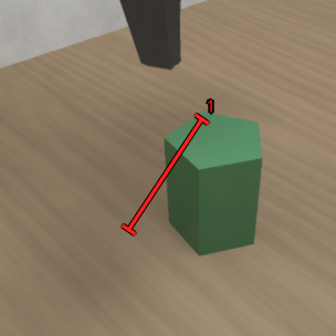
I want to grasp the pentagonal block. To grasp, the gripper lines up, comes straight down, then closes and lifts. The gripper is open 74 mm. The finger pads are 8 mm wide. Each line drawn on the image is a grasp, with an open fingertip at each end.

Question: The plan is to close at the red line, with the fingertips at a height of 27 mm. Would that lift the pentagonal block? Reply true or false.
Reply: false
